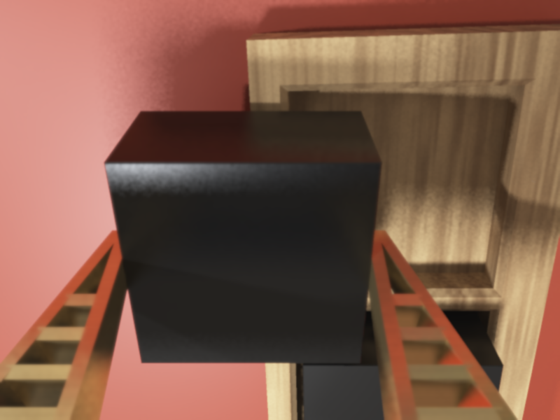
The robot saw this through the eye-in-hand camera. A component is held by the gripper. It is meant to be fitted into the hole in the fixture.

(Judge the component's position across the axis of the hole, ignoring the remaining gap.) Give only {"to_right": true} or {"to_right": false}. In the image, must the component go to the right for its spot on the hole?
{"to_right": true}

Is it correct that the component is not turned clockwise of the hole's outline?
No

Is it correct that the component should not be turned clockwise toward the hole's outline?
Yes

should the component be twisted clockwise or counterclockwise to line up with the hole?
counterclockwise

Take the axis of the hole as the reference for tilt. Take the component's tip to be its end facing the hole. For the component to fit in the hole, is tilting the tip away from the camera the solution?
Yes

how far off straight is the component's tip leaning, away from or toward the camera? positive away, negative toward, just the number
-6.2°

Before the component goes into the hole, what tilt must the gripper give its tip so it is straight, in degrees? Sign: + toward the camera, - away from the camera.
-6.2°

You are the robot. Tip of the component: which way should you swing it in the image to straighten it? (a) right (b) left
a

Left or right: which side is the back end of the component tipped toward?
Right
